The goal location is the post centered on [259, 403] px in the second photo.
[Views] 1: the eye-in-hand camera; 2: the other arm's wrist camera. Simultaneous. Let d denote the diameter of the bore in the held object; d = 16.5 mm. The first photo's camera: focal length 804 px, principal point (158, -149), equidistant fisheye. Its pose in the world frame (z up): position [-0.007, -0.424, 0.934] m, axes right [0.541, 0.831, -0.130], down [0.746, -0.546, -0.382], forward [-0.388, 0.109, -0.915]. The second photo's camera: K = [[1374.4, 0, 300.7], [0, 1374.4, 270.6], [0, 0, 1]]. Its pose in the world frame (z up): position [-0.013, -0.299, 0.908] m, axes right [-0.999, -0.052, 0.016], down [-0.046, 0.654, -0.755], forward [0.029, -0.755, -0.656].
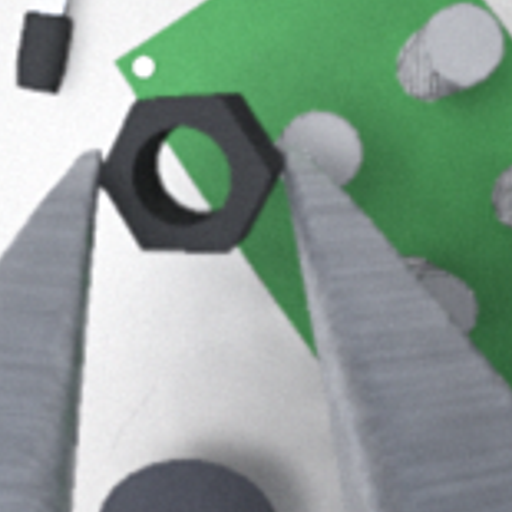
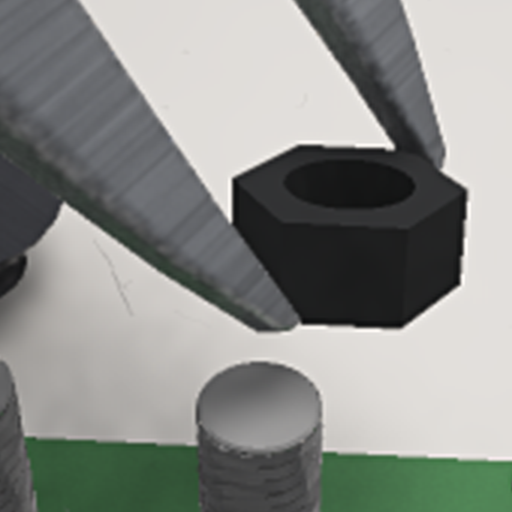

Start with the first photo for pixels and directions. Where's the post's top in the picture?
(319, 153)

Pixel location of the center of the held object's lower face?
(204, 165)

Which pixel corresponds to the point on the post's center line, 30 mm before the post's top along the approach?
(332, 149)

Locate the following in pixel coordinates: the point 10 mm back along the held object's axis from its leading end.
(186, 173)

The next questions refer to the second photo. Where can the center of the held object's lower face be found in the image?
(345, 280)

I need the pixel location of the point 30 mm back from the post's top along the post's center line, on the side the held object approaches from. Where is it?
(258, 210)

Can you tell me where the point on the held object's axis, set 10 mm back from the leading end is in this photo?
(348, 209)

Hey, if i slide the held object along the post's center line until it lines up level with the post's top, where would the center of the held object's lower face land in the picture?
(344, 308)

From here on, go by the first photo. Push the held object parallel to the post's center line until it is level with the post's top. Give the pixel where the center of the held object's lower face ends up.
(206, 165)

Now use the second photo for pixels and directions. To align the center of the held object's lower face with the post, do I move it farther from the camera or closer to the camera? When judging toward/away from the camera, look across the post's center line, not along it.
closer

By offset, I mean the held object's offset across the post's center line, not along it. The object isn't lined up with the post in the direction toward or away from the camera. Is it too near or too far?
Too far

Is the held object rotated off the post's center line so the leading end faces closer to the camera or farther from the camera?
closer

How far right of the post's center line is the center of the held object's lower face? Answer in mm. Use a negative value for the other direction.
10.4

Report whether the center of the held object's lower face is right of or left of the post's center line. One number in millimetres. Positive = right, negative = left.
10.4

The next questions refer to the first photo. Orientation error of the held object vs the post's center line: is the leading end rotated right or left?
right

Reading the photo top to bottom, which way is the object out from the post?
Toward the bottom
